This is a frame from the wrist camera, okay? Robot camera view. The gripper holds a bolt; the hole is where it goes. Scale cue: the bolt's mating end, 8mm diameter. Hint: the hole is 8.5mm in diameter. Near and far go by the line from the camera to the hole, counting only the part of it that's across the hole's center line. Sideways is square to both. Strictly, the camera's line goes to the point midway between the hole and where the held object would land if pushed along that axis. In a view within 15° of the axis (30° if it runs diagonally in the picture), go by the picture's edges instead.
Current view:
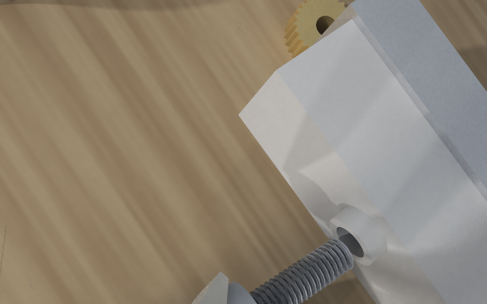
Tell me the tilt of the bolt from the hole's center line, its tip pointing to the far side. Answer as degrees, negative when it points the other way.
8
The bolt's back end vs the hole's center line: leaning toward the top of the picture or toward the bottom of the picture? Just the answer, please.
Up
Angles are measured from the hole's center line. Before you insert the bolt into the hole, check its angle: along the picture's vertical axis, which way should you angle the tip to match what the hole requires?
Up
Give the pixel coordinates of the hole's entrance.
x=349, y=242
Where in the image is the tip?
x=342, y=252
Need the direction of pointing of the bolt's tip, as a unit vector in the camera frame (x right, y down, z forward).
[0.82, -0.43, 0.38]
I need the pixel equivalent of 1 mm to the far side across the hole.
1.5
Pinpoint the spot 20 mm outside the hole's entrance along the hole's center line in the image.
x=282, y=299
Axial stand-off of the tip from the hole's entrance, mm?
3.0 mm
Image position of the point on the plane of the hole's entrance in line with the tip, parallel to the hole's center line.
x=351, y=244
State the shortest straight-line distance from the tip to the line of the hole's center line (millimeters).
0.7
